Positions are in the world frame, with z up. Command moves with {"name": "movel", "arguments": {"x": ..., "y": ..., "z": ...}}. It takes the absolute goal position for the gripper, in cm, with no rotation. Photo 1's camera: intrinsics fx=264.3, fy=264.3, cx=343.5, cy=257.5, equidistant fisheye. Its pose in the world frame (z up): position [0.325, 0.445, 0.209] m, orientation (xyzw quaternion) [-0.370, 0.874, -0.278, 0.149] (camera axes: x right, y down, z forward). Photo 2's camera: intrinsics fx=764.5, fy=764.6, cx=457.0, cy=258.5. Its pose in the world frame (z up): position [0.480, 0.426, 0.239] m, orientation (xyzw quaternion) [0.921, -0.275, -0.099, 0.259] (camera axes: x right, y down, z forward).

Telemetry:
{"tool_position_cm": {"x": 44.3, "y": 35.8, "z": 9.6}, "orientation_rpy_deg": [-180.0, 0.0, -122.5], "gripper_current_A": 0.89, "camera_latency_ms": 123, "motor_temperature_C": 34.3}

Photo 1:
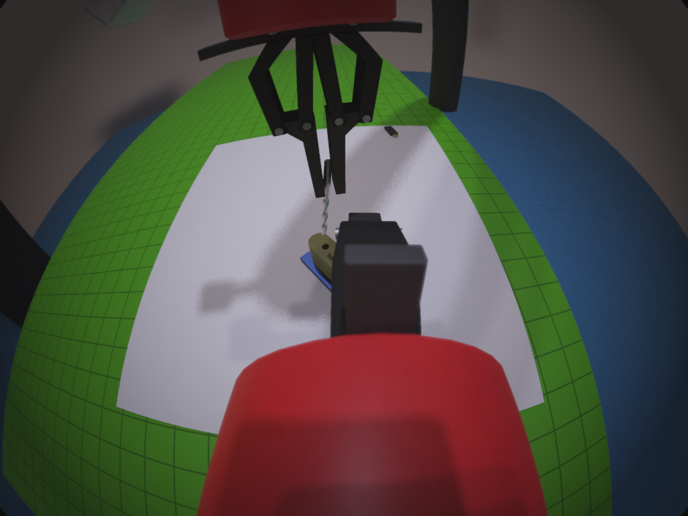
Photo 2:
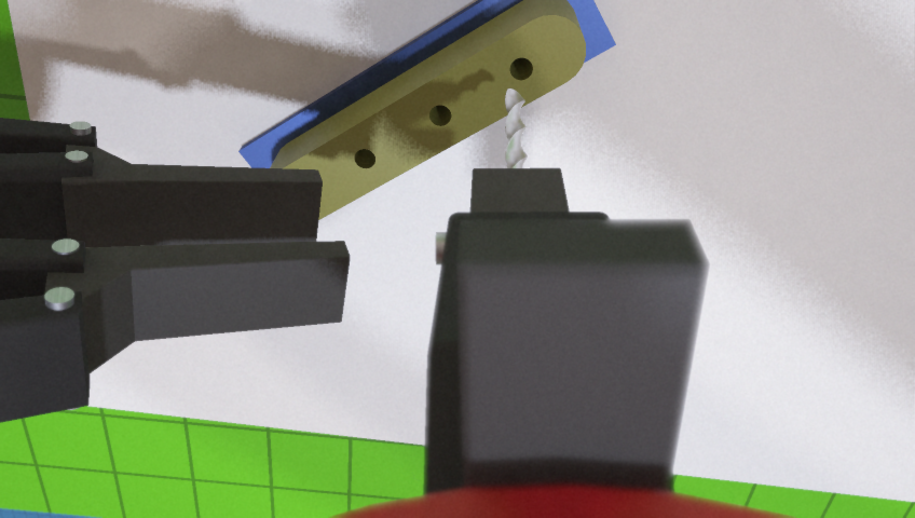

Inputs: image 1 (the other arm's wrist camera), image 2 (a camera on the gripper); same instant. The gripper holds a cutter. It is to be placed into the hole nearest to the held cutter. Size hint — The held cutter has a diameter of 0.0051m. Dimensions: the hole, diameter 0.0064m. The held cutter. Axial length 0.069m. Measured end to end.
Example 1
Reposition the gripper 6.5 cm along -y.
{"name": "movel", "arguments": {"x": 44.3, "y": 29.3, "z": 9.6}}

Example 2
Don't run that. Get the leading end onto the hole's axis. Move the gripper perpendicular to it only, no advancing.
{"name": "movel", "arguments": {"x": 44.5, "y": 35.7, "z": 9.6}}
